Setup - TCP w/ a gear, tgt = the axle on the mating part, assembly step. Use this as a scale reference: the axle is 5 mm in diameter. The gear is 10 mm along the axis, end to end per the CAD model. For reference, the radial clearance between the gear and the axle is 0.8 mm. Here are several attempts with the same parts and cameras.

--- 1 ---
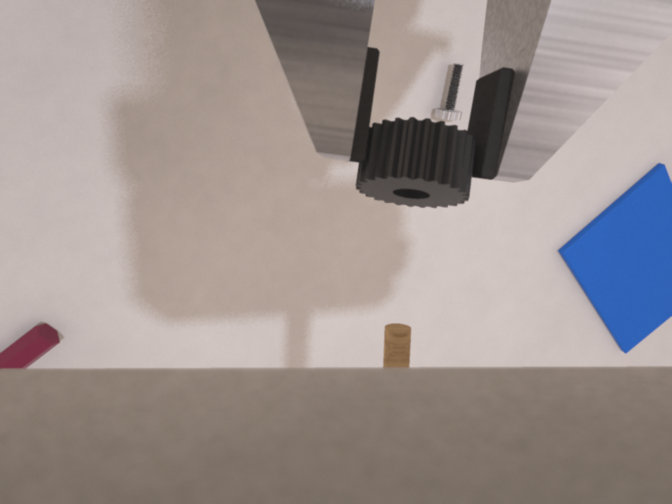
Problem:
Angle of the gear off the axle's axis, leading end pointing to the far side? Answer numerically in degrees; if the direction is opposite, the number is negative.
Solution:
-17.2

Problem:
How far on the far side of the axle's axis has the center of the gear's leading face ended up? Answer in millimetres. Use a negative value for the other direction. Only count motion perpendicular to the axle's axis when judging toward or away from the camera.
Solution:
-2

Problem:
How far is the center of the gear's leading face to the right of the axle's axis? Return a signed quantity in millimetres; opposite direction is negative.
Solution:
1
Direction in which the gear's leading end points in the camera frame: [-0.14, 0.98, -0.12]
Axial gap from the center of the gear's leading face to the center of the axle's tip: 25 mm

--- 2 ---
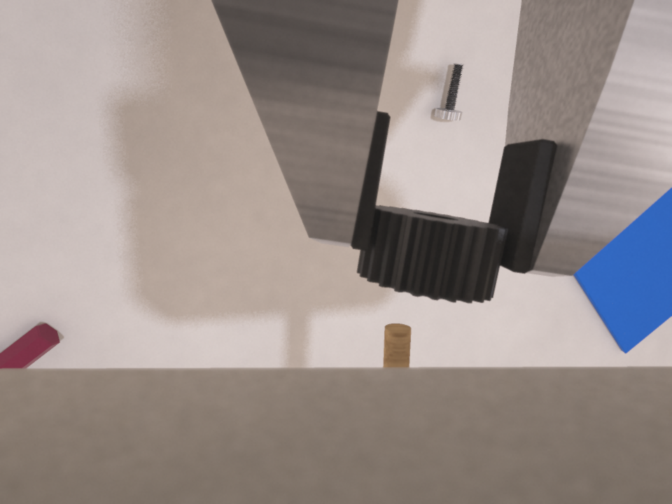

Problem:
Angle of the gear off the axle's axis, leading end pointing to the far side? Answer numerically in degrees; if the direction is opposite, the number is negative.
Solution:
-1.4

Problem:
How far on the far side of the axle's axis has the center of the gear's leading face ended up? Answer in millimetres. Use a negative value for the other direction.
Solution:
-17

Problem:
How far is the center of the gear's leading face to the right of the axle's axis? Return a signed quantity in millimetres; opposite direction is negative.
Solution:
4
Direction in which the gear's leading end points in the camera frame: [-0.15, 0.98, 0.16]
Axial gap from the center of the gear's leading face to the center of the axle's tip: 13 mm

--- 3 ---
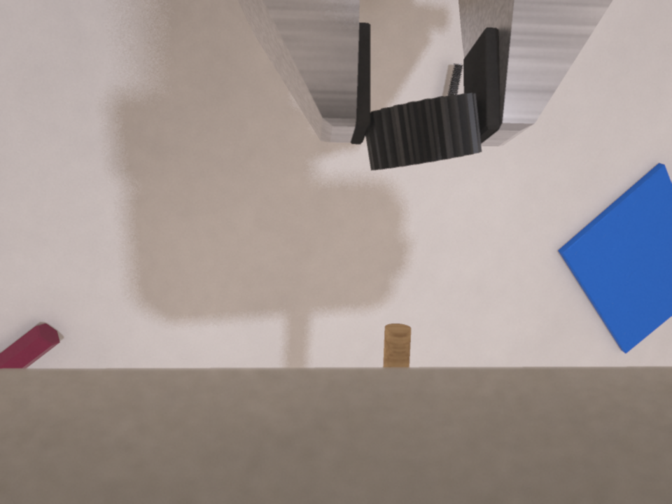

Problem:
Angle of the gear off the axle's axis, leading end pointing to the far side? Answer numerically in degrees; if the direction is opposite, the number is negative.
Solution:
3.3

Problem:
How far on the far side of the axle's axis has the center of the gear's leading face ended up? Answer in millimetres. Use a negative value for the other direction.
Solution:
2

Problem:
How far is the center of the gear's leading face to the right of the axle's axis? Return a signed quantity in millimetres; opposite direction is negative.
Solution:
3
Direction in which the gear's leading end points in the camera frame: [0.17, 0.97, 0.19]
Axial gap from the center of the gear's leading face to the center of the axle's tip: 31 mm

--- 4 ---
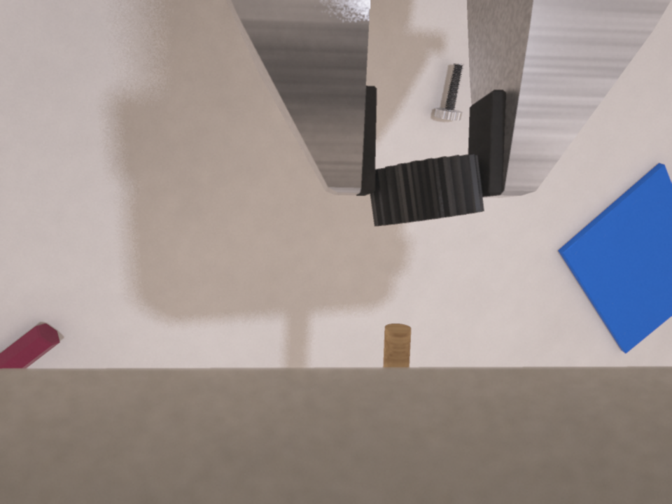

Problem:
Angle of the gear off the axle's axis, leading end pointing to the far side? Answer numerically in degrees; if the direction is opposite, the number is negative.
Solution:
-4.4

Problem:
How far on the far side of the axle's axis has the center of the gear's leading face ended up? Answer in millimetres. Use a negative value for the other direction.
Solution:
1

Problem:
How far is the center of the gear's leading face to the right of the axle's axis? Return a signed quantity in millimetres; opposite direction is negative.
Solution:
5
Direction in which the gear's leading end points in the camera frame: [0.14, 0.99, 0.06]
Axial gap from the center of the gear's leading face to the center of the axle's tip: 21 mm

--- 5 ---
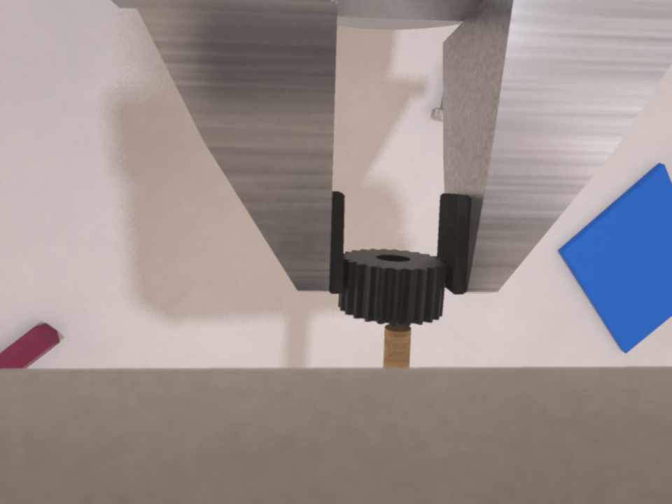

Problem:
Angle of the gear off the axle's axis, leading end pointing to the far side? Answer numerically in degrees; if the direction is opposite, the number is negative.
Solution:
0.4

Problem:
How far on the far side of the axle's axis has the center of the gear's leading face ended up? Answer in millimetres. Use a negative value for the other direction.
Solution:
2

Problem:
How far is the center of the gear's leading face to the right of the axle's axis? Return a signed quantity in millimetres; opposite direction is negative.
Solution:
-2
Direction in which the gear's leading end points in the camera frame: [-0.04, 0.98, 0.17]
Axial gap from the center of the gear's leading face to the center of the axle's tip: 3 mm

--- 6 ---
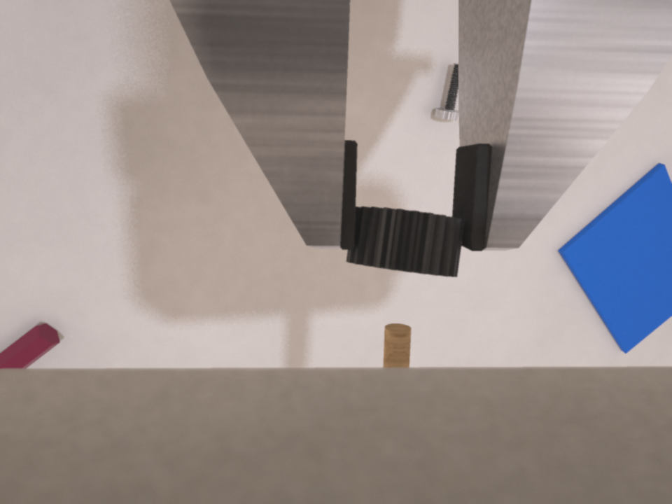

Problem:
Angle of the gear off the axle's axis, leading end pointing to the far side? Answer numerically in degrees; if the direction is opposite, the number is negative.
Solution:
-9.7

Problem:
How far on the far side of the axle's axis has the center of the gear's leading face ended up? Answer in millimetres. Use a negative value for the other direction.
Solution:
-3

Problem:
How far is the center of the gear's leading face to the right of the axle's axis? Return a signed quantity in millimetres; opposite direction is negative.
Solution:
0
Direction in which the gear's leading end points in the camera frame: [-0.13, 0.99, 0.01]
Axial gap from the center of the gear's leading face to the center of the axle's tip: 12 mm
